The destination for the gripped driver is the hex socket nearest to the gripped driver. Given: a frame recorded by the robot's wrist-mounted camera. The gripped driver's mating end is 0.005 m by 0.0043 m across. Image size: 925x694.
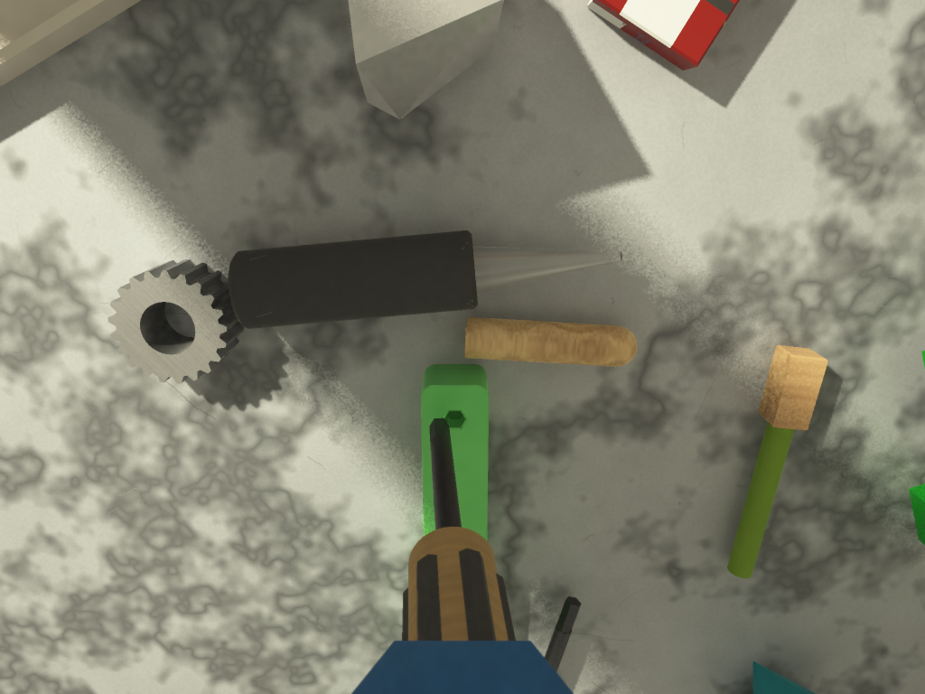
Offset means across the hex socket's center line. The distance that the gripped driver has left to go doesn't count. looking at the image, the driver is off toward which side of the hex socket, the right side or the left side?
the left side

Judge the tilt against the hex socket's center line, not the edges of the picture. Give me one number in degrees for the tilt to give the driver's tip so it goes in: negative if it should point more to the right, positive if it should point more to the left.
-4°

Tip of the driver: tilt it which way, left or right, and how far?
4° to the right

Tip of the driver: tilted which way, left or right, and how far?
4° to the left
